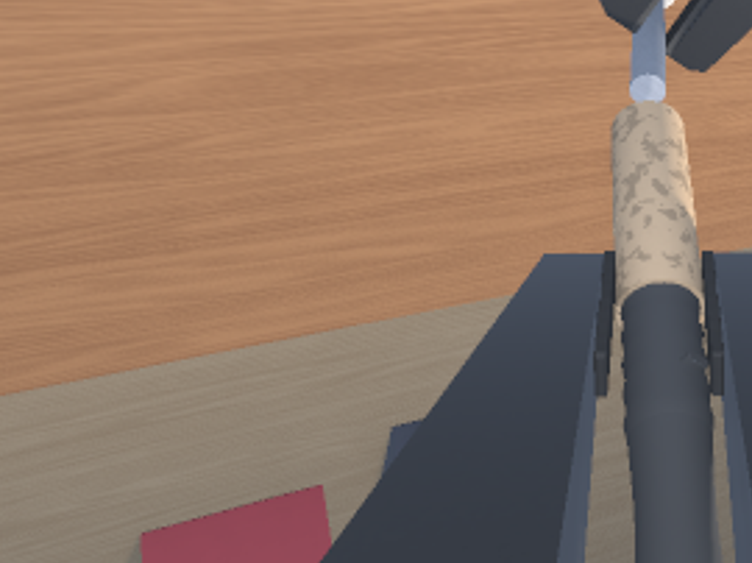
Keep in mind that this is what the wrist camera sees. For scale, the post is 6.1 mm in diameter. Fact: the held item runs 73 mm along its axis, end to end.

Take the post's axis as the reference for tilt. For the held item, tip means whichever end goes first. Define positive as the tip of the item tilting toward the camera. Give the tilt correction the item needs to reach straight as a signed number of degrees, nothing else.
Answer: -4
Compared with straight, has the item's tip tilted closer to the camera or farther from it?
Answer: Closer to the camera.
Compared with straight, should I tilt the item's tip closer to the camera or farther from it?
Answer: Farther from the camera.
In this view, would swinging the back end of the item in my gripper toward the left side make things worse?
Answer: No
